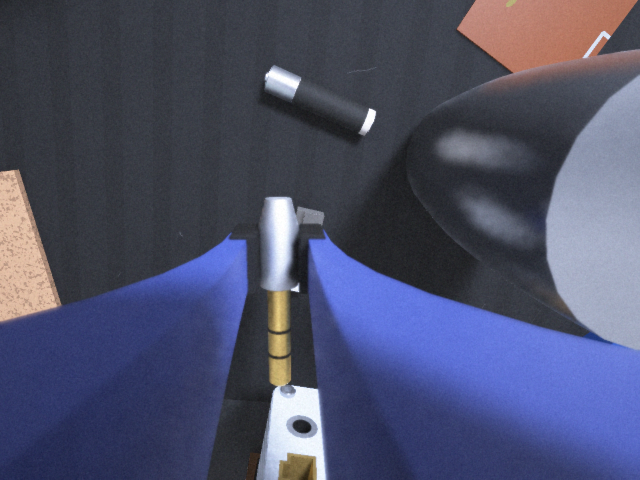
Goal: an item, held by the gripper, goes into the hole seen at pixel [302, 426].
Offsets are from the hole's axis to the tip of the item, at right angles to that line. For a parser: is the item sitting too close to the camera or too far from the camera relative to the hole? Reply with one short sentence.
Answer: It is too close to the camera.
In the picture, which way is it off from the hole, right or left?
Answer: left
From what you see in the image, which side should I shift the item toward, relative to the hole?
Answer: The right
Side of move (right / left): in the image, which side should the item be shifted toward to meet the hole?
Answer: Right
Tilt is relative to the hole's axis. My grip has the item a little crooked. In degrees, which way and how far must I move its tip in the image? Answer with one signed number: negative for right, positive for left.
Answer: 11°
